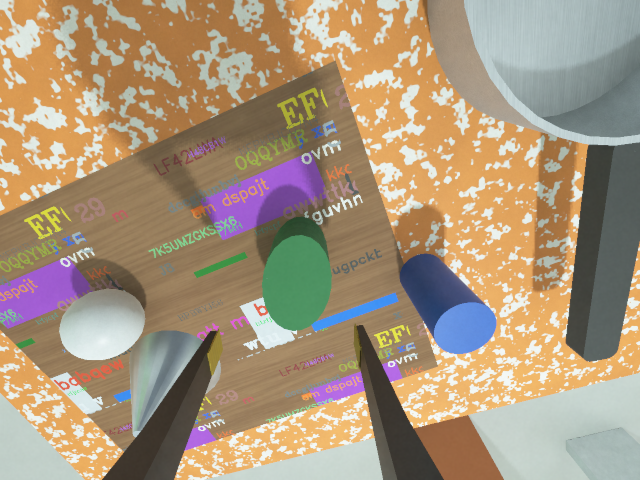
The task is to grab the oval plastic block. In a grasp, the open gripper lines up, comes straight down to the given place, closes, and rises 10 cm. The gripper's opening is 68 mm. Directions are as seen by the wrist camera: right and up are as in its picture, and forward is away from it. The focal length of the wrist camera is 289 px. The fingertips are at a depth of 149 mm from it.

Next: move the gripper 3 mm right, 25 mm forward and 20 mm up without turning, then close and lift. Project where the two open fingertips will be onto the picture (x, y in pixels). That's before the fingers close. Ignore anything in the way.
(241, 291) and (354, 287)

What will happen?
The fingers miss it, and close on air.

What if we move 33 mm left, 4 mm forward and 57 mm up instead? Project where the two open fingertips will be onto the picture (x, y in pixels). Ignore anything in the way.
(161, 228) and (290, 225)

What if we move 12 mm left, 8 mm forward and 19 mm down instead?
(204, 369) and (330, 363)

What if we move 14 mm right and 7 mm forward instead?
(252, 334) and (378, 329)

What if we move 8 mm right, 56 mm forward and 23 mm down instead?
(259, 344) and (355, 340)
